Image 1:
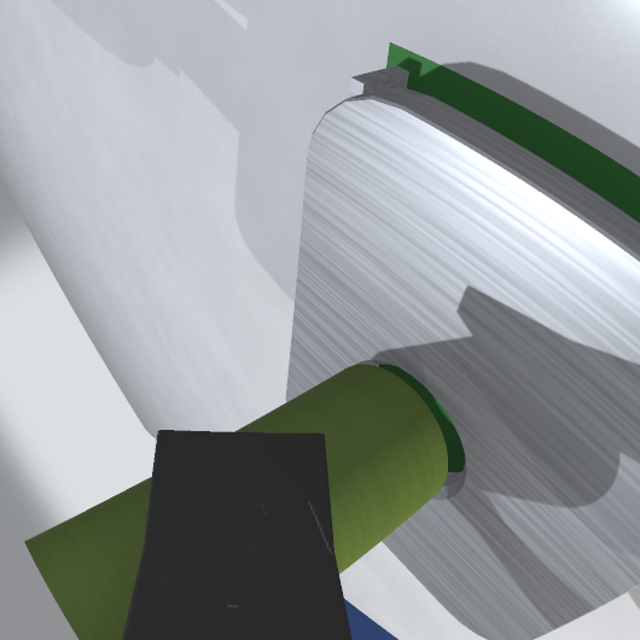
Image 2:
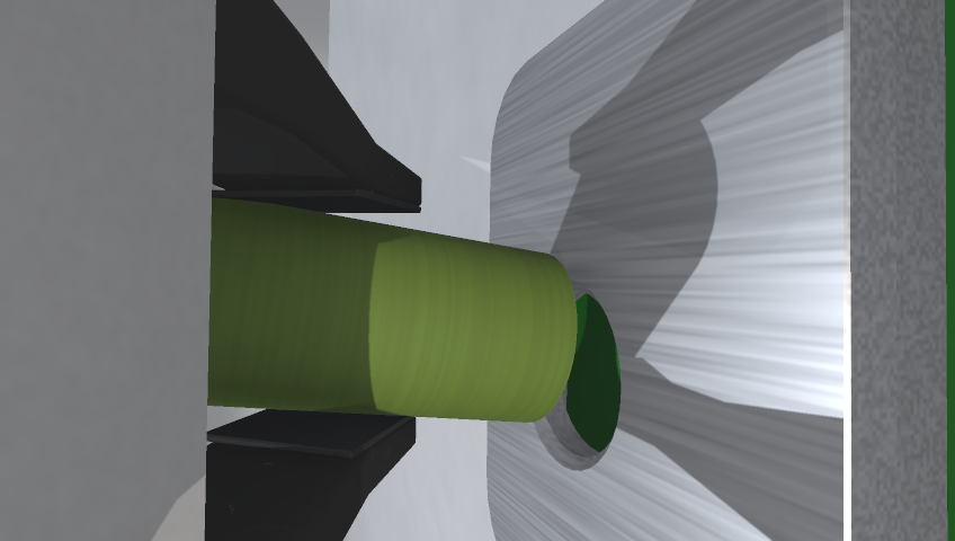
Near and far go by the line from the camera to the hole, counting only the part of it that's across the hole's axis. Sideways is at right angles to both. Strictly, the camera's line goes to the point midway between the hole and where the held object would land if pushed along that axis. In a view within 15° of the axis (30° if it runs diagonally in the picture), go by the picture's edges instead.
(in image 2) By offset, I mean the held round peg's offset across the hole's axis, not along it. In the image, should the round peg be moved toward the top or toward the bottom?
Bottom
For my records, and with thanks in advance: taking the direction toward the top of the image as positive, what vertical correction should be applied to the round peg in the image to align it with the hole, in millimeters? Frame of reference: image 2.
-6.5 mm
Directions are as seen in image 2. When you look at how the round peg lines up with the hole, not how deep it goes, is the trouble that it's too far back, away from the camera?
No
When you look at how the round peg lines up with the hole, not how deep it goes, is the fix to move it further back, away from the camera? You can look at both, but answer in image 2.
Yes
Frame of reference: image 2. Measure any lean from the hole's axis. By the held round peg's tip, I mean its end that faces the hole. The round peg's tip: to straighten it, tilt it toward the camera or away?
Toward, by 2°.
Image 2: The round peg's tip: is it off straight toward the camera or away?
Away, by 2°.
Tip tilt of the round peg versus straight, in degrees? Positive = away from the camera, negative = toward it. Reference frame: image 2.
+2°
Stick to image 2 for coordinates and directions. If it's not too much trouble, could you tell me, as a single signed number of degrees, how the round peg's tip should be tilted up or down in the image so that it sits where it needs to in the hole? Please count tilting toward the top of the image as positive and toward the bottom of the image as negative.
+7°
